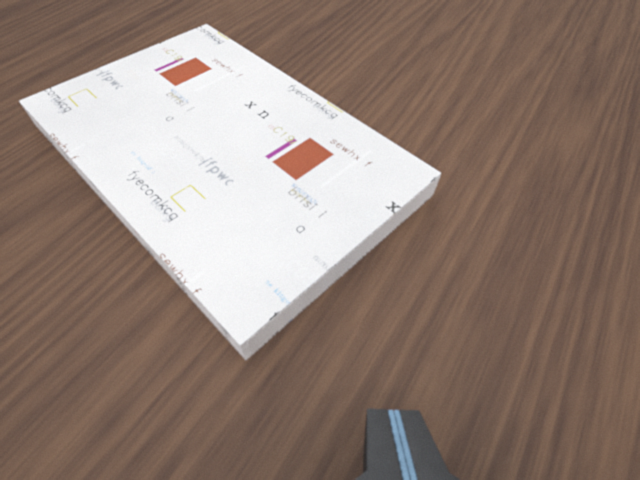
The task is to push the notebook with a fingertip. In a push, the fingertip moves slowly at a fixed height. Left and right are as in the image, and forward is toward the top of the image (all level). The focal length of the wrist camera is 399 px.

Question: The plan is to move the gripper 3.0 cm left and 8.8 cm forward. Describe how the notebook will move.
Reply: It slides, and turns counterclockwise by about 10° (seen from above).

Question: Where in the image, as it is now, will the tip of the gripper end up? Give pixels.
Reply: (288, 174)

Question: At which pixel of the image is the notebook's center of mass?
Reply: (220, 147)
